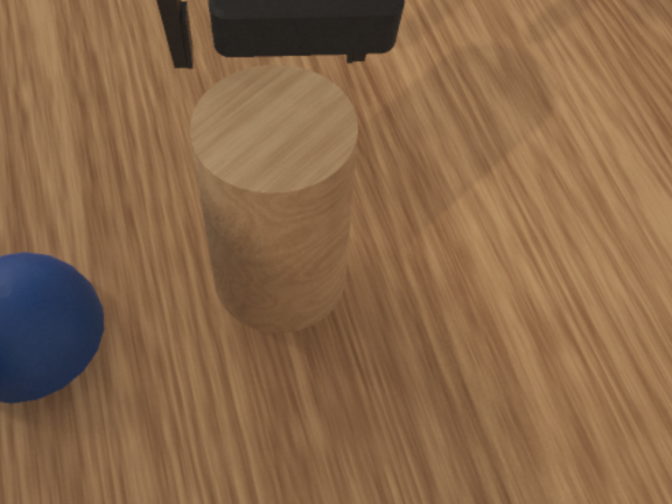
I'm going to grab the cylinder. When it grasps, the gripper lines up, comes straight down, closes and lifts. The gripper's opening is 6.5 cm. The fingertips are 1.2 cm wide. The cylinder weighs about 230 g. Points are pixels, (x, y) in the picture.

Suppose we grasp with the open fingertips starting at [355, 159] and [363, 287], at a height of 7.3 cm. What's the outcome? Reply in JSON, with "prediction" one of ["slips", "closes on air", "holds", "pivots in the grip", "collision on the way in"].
{"prediction": "collision on the way in"}
